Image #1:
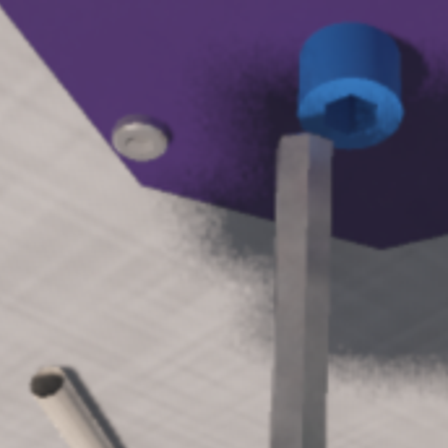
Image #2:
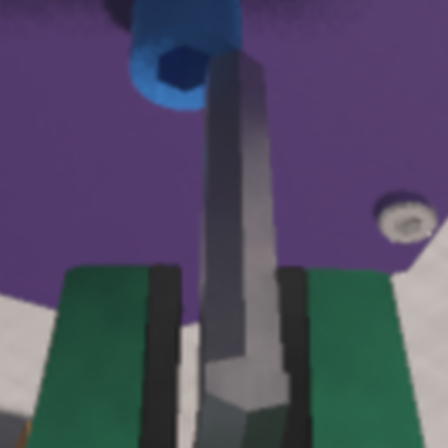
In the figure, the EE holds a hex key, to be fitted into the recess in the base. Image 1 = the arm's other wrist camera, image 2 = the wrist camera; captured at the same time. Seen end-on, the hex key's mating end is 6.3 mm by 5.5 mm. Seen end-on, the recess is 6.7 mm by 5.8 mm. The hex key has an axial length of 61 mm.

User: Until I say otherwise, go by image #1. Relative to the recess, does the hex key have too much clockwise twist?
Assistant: Yes.
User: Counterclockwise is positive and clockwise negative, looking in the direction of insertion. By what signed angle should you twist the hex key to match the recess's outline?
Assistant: +8.0°
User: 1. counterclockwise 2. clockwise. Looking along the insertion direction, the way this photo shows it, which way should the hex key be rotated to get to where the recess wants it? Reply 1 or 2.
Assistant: 1
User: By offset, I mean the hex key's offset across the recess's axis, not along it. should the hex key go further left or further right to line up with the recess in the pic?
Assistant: further right
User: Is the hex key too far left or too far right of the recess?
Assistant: left
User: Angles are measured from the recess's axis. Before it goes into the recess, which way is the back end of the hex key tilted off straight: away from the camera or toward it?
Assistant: The back end is tilted 18.8° away from the camera.
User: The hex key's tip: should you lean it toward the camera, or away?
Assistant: away
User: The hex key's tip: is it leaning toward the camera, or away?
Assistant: toward
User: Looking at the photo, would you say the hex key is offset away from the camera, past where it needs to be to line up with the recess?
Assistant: Yes
